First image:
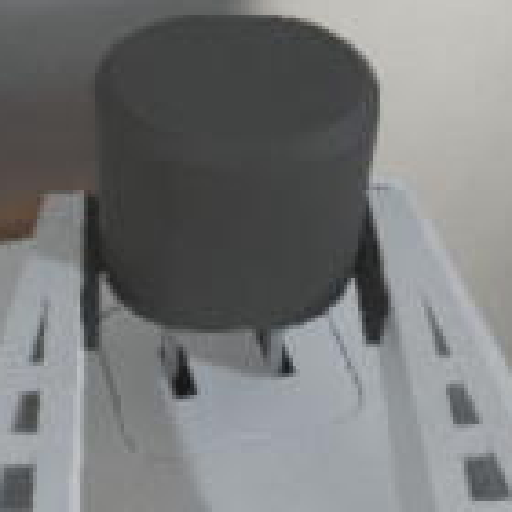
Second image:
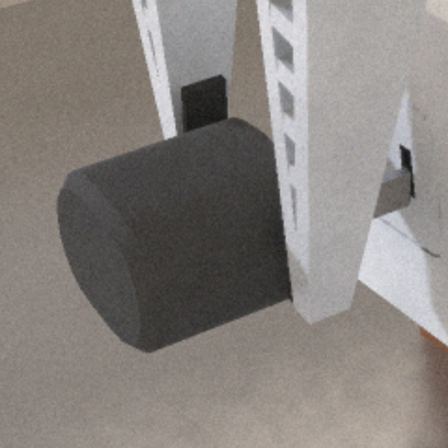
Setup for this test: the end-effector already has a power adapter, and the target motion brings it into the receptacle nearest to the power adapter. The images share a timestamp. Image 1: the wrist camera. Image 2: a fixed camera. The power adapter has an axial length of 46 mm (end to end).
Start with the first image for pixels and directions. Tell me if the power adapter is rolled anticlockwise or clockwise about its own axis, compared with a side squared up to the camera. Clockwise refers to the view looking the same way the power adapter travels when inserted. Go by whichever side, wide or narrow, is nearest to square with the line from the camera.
anticlockwise
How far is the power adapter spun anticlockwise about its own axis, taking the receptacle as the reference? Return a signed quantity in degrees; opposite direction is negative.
-14.1
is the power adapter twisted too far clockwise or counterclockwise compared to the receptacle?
clockwise
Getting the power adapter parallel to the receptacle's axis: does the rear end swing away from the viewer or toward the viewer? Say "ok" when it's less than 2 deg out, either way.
ok
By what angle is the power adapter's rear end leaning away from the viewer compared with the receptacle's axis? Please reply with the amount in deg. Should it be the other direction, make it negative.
0.6
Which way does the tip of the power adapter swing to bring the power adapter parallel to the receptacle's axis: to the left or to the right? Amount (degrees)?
0.8 deg left
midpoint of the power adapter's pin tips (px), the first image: (220, 359)
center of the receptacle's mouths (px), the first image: (227, 362)
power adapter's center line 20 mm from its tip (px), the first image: (227, 251)
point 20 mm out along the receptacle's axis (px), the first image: (237, 256)
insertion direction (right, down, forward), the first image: [0.02, 0.69, 0.72]
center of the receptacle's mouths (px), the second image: (385, 157)
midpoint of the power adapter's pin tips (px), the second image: (386, 162)
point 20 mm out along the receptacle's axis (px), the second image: (264, 198)
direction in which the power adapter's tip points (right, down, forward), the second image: [0.77, -0.31, 0.55]
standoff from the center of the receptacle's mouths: 0 mm
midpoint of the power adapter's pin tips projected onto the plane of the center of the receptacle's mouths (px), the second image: (388, 161)
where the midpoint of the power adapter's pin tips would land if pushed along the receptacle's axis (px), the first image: (220, 360)
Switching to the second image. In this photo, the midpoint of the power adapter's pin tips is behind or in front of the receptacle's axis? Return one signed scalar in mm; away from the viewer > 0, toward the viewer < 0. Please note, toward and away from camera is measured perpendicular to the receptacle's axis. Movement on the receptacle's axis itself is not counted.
0
